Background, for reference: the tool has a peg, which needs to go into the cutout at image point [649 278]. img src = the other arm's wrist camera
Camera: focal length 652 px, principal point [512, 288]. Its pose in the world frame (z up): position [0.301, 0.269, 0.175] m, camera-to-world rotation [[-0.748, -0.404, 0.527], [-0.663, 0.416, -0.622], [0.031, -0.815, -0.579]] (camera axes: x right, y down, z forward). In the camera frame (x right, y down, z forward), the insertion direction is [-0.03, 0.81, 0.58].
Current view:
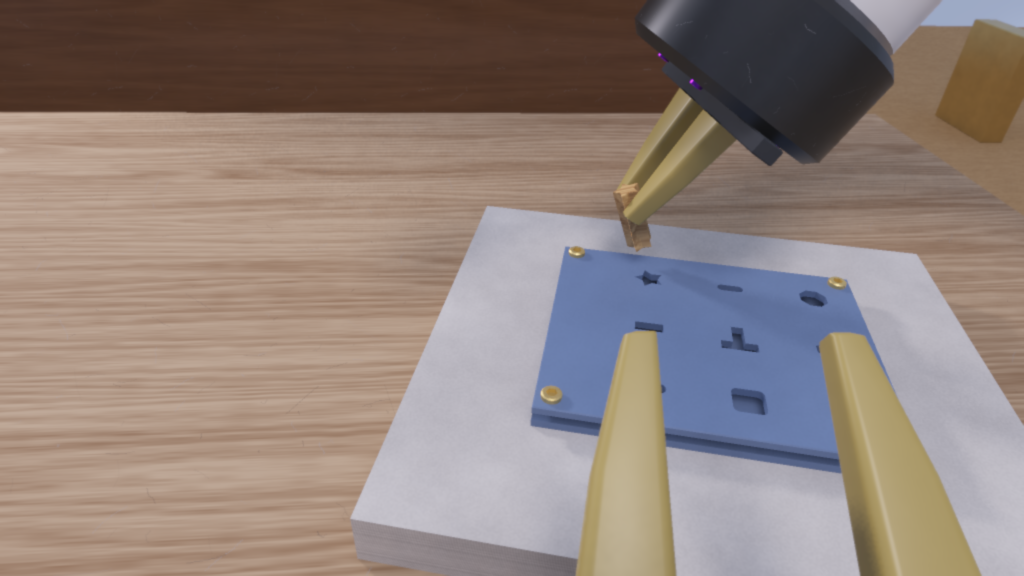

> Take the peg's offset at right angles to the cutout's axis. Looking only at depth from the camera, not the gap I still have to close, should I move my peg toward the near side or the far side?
Toward the near side.
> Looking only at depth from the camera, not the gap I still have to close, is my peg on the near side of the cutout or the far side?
It's on the far side.
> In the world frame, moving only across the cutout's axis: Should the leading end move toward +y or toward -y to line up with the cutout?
+y
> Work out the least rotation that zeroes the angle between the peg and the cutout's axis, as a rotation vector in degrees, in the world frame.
[14, -15, 0]
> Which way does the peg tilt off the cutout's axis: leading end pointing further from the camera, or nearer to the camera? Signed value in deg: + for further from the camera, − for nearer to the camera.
6
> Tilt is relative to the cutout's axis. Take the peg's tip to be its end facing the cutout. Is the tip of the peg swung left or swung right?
It's swung right.
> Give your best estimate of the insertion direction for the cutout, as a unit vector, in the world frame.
[0.00, 0.00, -1.00]
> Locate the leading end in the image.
[640, 244]
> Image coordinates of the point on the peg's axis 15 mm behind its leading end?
[633, 214]
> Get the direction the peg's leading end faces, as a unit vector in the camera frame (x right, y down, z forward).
[0.32, 0.76, 0.56]
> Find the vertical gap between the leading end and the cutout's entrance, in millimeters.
7.8
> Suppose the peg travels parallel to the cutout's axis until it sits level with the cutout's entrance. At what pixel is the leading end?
[638, 260]
